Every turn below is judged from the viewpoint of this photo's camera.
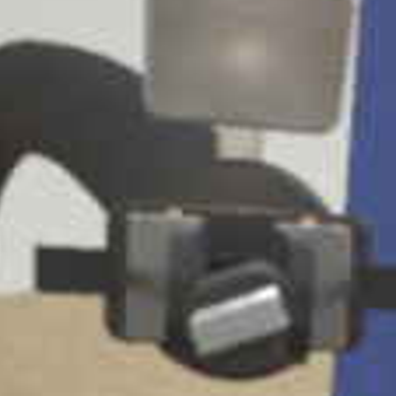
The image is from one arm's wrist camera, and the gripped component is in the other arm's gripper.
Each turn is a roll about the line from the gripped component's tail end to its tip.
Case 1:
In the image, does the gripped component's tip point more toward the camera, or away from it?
Toward
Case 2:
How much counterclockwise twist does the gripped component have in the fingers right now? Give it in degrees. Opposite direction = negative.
21
